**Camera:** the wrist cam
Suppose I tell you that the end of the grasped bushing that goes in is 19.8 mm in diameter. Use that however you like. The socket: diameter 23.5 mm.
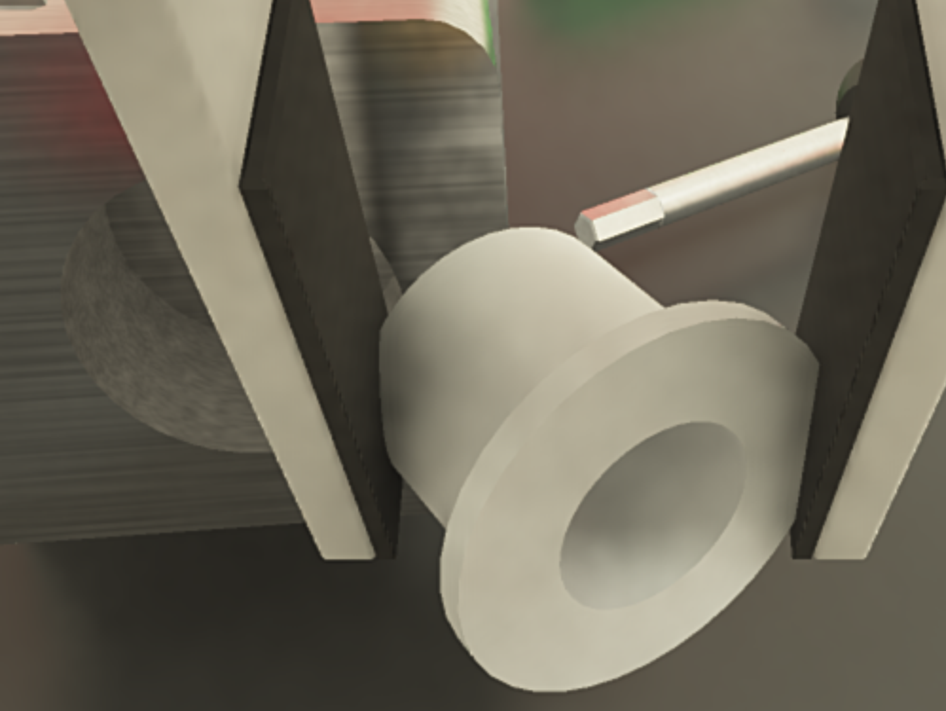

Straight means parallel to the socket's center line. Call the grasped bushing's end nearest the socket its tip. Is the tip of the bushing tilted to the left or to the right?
The tip is tilted to the left.
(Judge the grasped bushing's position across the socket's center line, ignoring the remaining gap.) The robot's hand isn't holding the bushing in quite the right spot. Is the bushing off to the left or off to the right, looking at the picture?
It's off to the right.
